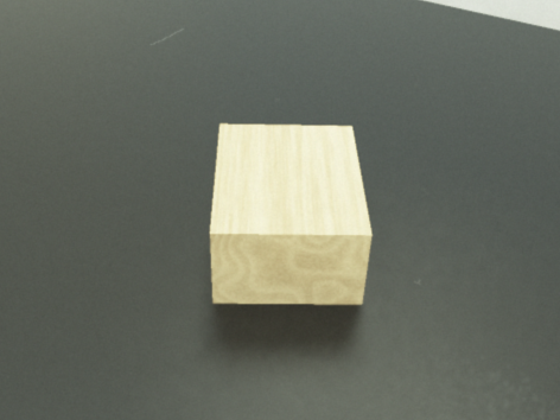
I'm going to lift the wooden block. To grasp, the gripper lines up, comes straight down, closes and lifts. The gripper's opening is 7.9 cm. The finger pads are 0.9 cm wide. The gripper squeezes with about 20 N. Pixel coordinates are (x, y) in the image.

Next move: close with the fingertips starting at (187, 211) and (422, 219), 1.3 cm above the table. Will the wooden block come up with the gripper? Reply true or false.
true
